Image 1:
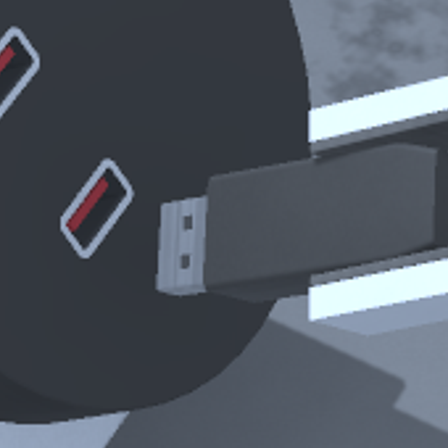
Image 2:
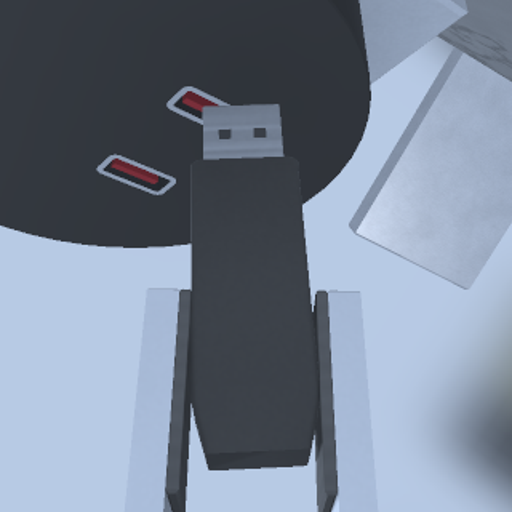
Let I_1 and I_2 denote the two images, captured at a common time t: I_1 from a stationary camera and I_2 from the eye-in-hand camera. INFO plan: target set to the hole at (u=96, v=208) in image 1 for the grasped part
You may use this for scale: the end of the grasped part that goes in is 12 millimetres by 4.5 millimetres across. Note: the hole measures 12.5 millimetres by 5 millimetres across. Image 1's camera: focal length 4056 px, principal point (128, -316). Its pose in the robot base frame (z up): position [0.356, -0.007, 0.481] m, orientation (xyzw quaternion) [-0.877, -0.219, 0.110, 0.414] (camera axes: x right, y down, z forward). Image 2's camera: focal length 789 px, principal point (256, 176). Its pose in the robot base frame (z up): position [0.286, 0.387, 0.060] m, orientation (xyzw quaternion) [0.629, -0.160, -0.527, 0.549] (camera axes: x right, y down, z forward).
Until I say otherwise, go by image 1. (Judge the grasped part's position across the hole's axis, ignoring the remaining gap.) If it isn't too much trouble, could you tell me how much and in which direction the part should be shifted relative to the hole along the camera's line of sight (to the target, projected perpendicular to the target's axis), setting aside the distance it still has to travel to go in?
6 mm toward the camera
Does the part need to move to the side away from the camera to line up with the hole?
No
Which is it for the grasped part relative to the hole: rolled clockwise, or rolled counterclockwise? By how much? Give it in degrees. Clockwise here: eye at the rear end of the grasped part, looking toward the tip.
counterclockwise, 38°
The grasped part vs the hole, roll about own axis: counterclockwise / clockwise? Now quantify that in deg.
counterclockwise, 38°
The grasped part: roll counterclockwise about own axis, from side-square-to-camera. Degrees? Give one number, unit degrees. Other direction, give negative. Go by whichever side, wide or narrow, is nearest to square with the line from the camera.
-17
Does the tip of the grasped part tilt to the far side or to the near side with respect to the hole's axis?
far side
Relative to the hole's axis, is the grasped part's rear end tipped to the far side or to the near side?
near side
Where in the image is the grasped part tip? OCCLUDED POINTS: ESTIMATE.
(169, 249)
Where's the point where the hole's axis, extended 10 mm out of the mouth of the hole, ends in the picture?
(147, 197)
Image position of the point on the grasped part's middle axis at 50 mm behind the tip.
(437, 205)
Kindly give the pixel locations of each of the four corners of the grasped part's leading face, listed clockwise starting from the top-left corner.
(160, 203), (184, 209), (179, 296), (155, 290)
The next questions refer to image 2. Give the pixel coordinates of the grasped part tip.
(241, 113)
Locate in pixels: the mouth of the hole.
(210, 112)
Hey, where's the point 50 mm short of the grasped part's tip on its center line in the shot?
(257, 432)
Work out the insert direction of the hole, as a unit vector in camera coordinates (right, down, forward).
[-0.02, -0.82, 0.57]
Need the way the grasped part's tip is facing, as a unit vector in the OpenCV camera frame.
[-0.05, -0.83, 0.55]
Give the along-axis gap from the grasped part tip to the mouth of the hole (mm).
7 mm
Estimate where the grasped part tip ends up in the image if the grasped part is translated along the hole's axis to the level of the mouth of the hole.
(240, 81)
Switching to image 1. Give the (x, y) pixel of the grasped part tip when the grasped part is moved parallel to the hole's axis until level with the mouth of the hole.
(135, 256)
